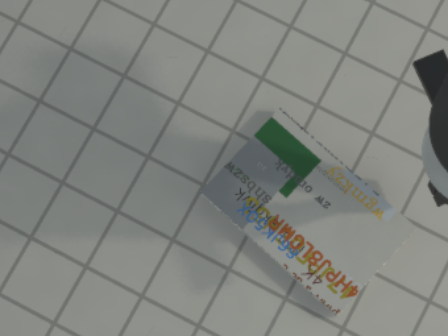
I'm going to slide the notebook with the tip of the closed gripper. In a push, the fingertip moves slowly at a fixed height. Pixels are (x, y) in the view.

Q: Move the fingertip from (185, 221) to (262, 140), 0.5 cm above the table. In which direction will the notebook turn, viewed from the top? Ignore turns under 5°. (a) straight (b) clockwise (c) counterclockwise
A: b
